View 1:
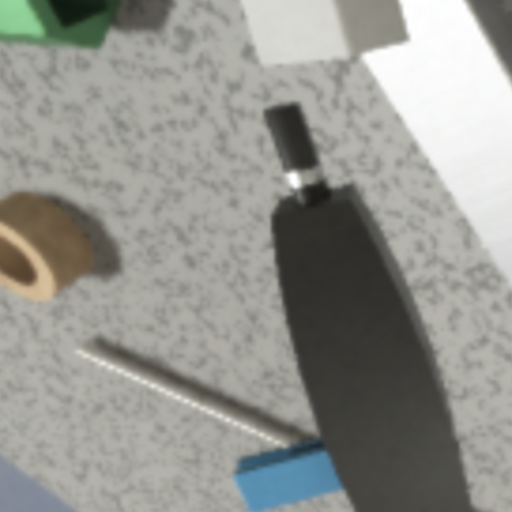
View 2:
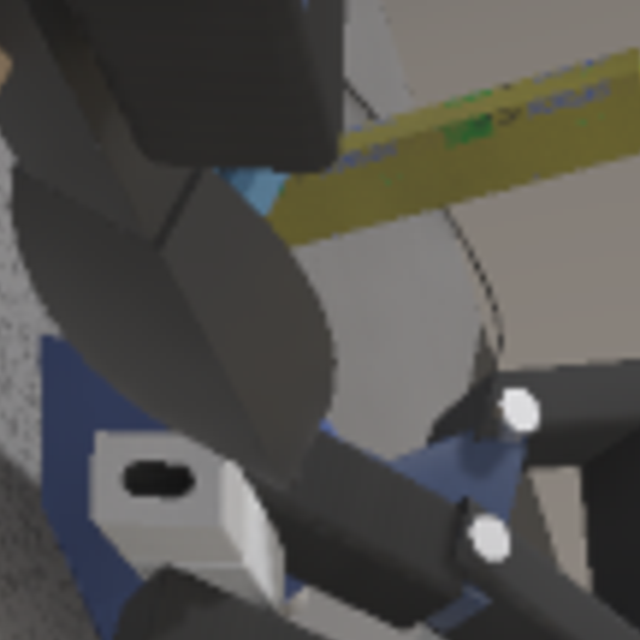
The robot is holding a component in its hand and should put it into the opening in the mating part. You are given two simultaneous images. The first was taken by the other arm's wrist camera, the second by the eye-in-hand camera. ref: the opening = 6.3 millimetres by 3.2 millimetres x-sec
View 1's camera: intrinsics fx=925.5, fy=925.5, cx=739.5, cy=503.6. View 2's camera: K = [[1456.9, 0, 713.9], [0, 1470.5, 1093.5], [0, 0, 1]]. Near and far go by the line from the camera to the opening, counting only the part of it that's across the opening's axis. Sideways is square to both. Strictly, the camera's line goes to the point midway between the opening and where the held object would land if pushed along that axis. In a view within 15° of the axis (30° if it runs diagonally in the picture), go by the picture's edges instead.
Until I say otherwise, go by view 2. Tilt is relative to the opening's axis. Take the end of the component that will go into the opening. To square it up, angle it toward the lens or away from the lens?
Toward the lens
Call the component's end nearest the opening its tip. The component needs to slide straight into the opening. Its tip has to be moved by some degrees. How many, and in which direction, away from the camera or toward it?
3 degrees, toward the camera.
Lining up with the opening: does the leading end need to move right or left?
left
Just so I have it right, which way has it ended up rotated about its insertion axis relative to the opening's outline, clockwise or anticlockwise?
Clockwise
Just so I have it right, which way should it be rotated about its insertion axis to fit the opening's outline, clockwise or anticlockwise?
Anticlockwise
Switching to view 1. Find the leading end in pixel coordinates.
(281,105)
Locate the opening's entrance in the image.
(340,53)
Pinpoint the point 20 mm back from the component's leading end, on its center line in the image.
(371,357)
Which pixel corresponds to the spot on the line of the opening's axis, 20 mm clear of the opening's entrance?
(408,289)
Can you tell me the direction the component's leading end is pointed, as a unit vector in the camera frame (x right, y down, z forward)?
[-0.14, -0.86, -0.48]
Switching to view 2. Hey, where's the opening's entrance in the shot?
(158,479)
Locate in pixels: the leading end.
(268,466)
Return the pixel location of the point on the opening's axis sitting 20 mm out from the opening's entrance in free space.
(71,355)
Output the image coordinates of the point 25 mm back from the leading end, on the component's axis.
(189,316)
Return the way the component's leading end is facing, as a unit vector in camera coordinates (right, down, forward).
[-0.09, -0.02, 1.00]
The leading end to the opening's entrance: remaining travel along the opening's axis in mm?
2.5 mm
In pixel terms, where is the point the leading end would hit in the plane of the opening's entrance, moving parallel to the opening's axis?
(274,479)
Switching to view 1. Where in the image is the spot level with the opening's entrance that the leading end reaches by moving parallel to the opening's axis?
(269,69)
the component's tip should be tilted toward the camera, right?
yes
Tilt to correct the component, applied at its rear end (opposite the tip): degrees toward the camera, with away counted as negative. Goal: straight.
-3°
